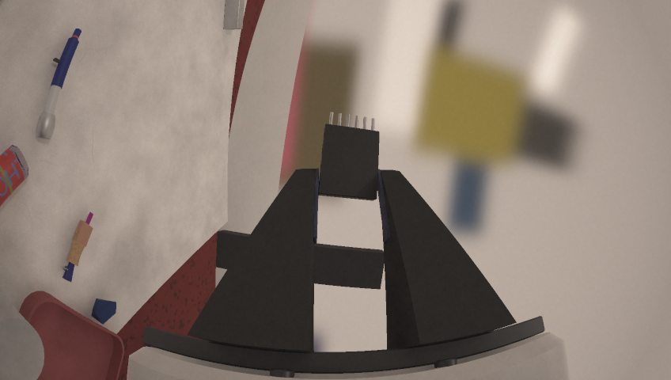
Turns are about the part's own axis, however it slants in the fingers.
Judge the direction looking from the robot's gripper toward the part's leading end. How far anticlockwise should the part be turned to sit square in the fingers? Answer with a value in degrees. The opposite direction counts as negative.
6
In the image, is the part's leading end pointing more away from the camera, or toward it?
Away
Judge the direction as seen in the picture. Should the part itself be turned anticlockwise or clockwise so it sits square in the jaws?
Anticlockwise
